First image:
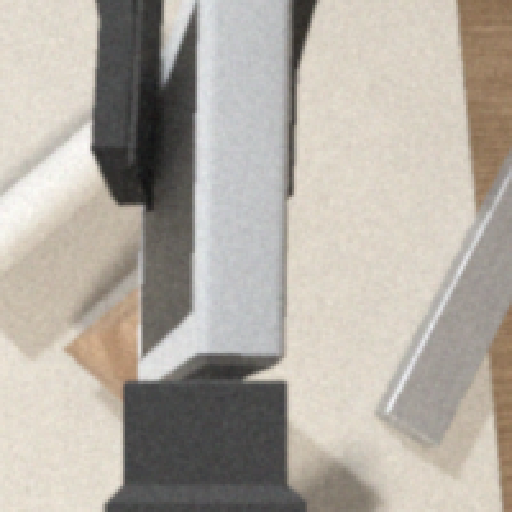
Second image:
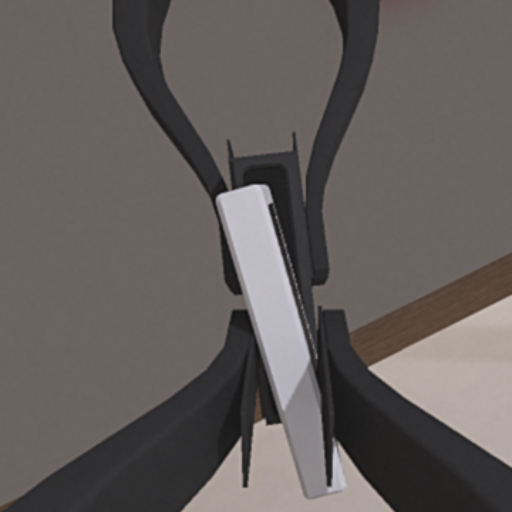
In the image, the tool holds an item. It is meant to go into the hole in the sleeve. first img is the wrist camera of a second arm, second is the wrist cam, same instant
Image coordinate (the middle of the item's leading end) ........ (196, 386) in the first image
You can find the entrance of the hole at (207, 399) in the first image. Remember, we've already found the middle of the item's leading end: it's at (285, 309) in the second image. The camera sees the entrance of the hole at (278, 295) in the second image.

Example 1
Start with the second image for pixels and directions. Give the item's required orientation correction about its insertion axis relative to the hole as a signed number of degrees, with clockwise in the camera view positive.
9°
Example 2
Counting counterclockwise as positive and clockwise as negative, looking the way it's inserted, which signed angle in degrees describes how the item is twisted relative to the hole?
9°
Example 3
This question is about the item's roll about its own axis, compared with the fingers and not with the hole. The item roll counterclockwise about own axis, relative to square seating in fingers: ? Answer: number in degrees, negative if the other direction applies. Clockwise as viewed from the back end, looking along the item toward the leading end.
16
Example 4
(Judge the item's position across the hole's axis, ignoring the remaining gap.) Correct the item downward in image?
No
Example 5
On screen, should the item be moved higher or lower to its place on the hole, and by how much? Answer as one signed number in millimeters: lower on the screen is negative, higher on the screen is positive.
+3.1 mm
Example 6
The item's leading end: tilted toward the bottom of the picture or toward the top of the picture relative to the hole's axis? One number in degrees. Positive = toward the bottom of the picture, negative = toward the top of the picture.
-1
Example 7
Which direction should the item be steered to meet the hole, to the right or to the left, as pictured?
It should be steered to the left.
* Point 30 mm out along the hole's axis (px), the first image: (207, 129)
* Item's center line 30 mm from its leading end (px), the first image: (201, 123)
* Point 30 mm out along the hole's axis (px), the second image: (278, 319)
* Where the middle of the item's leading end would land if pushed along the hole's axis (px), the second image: (285, 308)
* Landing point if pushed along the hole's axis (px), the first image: (196, 401)
